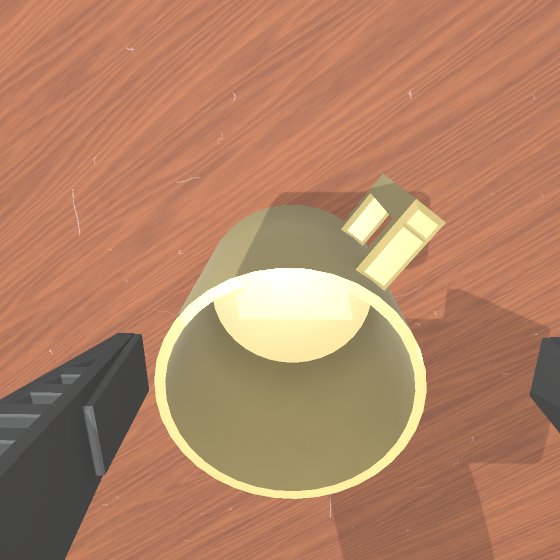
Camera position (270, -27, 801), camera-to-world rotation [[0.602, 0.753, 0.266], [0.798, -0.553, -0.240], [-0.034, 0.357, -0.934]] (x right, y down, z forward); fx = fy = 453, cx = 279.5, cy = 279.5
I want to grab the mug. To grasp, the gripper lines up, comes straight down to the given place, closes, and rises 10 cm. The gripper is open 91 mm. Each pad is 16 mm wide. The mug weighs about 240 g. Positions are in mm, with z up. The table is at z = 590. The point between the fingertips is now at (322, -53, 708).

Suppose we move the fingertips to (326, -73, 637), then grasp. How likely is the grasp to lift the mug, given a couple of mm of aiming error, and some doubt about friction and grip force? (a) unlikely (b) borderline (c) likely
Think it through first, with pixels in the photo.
Open fingertips: (174, 301) and (405, 303)
Their height above the table: 47 mm
Way in: clear.
The fingers overlap it by 42 mm from their tips.
Width at the pads: 84 mm
Once gripped, the pads press on it about 10° from head-on.
Weight: about 240 g
Center of mass: (299, 313), 10 mm horizontally from the middle of where it's gripped
The pads can hold that.
Answer: c

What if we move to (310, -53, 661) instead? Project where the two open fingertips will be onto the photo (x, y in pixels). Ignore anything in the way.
(168, 261) and (447, 262)

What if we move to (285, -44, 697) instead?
(82, 207) and (474, 206)

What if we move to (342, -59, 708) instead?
(185, 429) and (551, 436)

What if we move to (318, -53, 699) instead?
(146, 332) and (509, 336)

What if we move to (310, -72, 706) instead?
(60, 362) and (432, 367)
